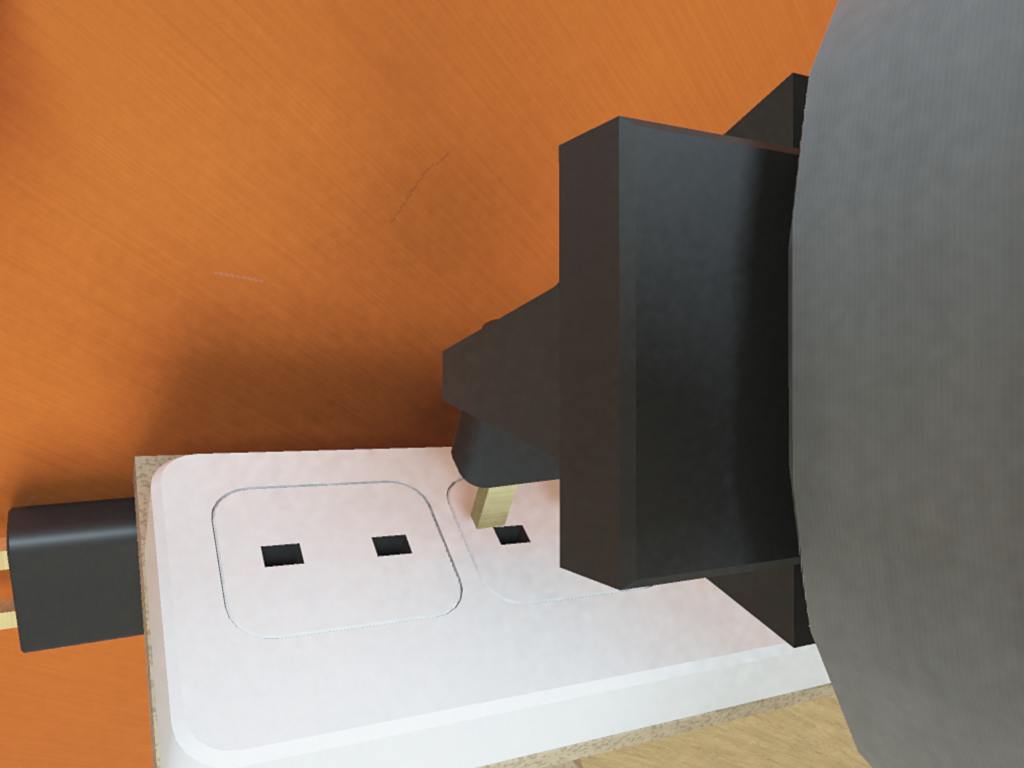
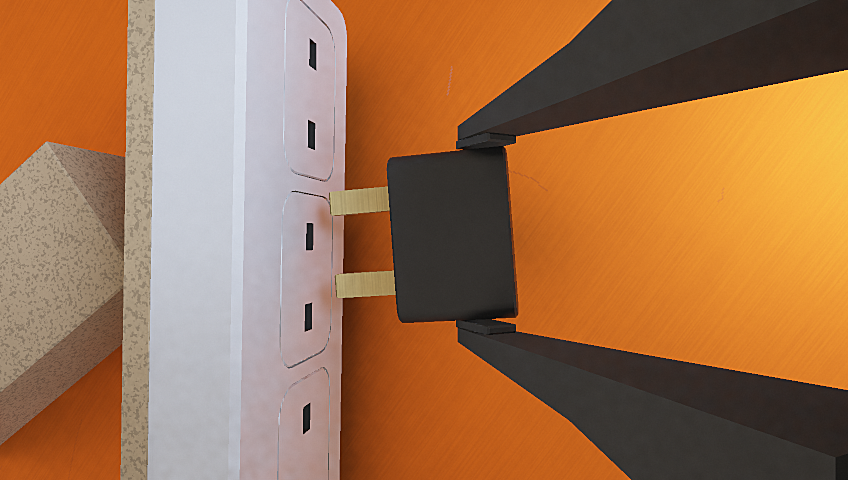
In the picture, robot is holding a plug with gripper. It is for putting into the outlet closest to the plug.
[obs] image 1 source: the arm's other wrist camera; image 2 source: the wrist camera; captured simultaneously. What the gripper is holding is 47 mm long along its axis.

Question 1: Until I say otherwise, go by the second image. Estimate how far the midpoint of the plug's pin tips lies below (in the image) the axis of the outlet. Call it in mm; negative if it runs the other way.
-8.8
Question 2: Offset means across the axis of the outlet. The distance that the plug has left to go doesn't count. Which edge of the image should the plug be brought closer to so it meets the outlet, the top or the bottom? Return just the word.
bottom
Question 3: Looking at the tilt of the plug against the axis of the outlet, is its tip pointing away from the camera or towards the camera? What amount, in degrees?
0°
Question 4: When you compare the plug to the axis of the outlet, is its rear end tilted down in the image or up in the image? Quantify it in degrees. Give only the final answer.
Up, 5°
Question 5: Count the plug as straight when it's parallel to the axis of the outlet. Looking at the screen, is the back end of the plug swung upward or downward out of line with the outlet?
upward
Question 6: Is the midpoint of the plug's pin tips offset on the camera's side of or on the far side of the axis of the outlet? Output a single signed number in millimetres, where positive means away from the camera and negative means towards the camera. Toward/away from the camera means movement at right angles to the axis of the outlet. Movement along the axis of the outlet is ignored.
-1.8
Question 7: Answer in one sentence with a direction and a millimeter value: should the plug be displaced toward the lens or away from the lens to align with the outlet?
It should be displaced 1.8 mm away from the lens.
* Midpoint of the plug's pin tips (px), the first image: x=533, y=515
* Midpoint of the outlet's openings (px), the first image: x=554, y=531
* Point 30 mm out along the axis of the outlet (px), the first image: x=603, y=432
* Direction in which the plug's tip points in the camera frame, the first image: [-0.23, 0.78, 0.59]
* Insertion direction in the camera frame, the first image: [-0.31, 0.78, 0.55]
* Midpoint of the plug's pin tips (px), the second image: x=334, y=245
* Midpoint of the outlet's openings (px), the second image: x=309, y=276
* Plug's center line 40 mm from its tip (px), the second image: x=482, y=233
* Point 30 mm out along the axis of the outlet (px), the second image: x=416, y=280
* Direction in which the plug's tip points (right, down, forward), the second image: [-0.98, 0.07, 0.19]
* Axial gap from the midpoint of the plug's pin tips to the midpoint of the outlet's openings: 7.6 mm
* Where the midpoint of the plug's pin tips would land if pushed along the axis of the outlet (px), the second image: x=307, y=244
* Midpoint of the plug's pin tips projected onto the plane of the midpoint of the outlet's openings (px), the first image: x=522, y=538
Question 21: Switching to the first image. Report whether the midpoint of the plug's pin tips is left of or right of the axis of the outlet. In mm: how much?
Left, 5.6 mm
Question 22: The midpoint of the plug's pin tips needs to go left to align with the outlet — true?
No
